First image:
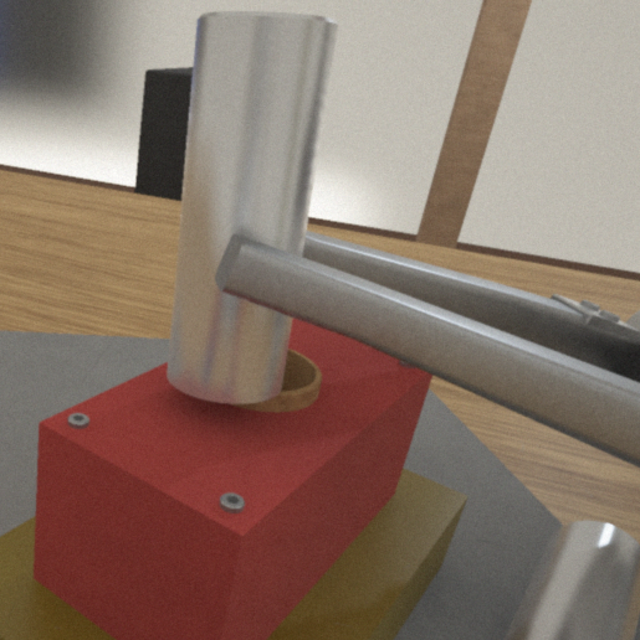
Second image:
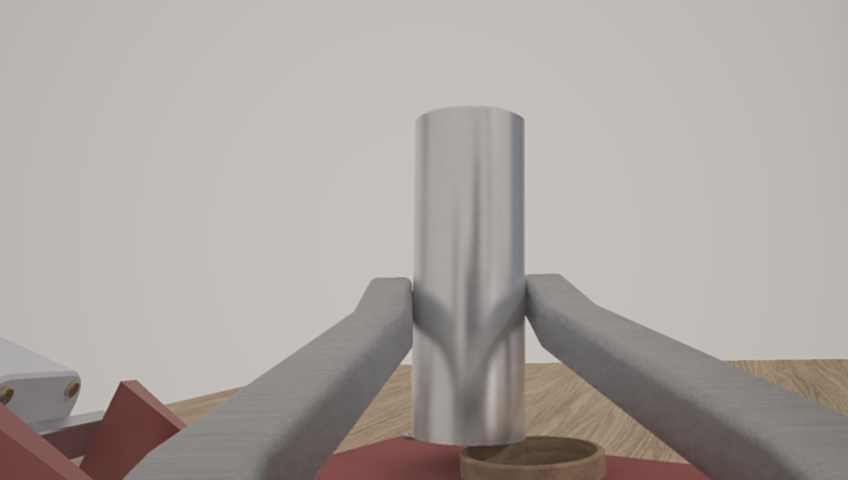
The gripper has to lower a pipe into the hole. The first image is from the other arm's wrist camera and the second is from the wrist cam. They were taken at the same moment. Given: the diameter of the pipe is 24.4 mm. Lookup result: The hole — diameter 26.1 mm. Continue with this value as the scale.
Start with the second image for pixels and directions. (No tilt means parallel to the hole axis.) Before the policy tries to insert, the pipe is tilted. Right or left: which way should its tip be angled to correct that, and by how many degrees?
Right, 4 degrees
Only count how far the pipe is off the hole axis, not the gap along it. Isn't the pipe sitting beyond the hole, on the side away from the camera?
Yes
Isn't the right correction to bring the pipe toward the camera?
Yes
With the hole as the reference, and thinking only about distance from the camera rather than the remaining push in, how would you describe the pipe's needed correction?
Closer to the camera
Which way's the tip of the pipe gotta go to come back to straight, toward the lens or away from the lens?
Away
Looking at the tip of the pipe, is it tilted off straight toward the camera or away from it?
Toward
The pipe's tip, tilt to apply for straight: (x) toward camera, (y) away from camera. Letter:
y
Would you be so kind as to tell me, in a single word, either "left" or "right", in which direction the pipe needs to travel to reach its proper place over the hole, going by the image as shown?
right
